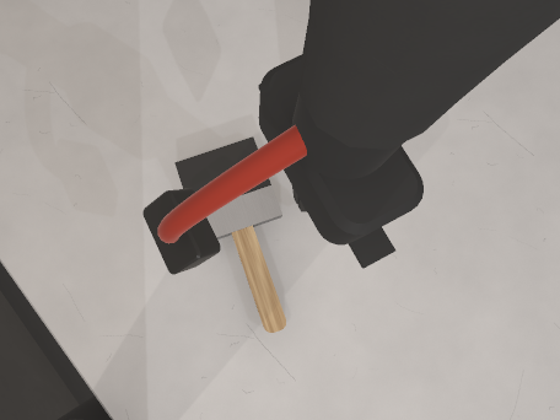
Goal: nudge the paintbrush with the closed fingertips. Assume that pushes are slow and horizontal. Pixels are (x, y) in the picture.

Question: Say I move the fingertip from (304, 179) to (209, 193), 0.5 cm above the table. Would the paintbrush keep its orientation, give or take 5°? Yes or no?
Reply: No
